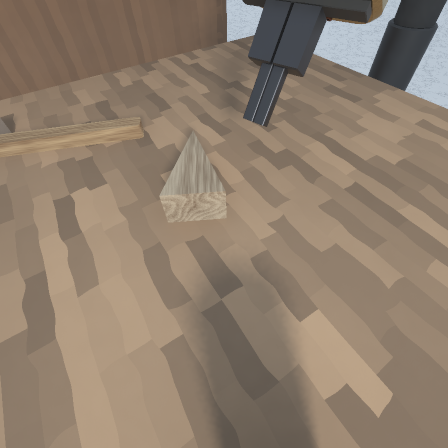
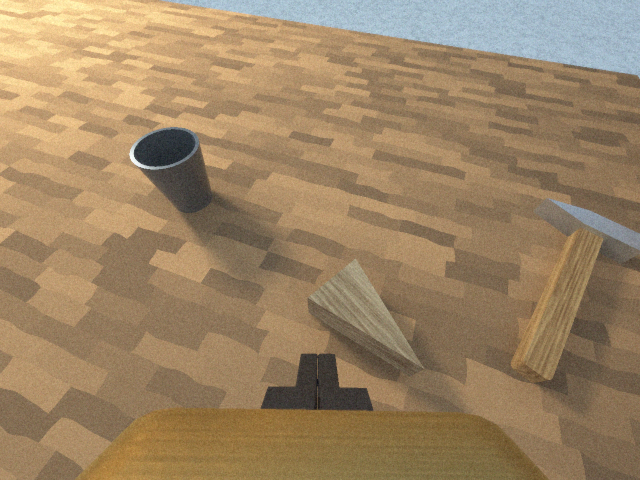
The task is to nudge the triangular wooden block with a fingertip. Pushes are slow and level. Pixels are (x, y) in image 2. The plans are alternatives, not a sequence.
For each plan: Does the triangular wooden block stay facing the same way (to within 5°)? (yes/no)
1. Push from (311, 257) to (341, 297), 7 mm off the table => yes
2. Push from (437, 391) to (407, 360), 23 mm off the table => yes
